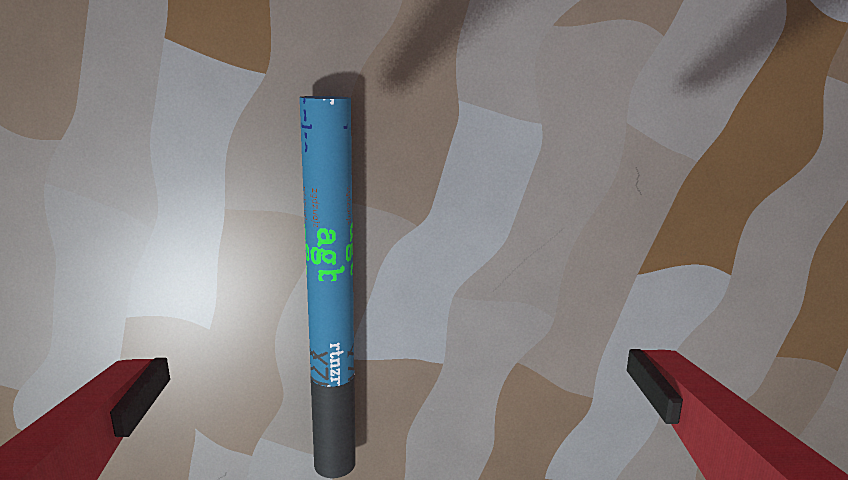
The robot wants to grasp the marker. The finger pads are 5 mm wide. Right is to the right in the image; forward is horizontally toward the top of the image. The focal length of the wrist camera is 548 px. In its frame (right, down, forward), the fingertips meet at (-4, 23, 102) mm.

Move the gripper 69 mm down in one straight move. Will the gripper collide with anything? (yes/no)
no

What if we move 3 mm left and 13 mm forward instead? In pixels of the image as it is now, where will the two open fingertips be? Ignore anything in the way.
(138, 301) and (616, 295)

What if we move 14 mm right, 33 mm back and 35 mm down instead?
(294, 408) and (613, 401)

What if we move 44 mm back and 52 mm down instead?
(260, 406) and (542, 400)

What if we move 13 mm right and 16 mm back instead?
(251, 438) and (683, 428)

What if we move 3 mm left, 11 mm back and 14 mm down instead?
(189, 380) and (584, 372)

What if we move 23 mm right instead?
(298, 365) and (746, 356)

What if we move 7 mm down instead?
(184, 348) and (613, 341)
